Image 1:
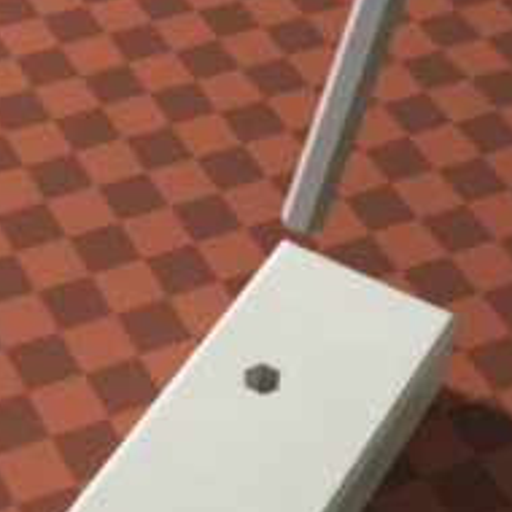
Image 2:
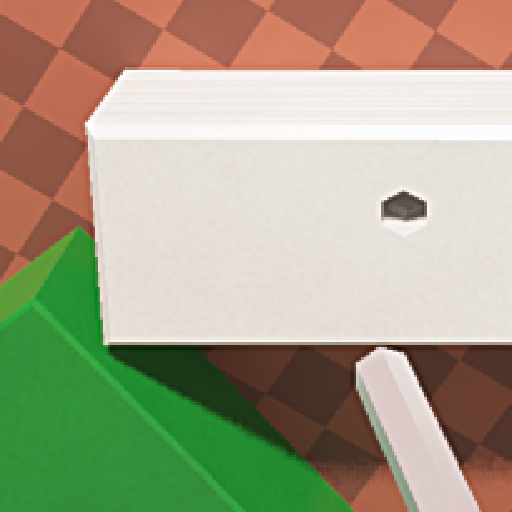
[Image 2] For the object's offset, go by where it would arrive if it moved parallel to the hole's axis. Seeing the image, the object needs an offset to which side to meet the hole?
The left
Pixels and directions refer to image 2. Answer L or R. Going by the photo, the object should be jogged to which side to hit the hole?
L
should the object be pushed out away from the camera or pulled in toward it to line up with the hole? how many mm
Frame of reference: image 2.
pulled in toward the camera, 1.5 mm
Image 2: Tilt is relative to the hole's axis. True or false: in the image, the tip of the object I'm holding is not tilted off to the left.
False
